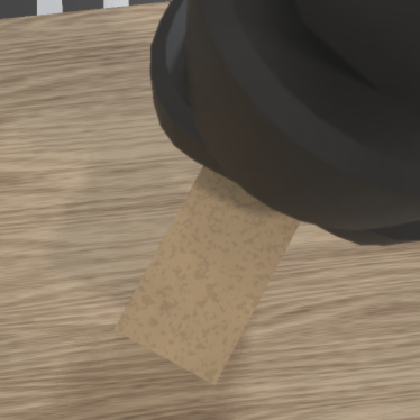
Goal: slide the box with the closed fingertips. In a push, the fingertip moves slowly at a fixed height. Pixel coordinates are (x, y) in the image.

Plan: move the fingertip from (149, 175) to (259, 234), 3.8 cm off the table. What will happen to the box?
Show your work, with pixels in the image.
In the image, it goes mostly right.
The center of mass is at (202, 272).
The push's line passes above the center of mass.
Pushing right, above the center of mass, turns it clockwise.
Answer: It slides, and turns clockwise by about 55° (seen from above).
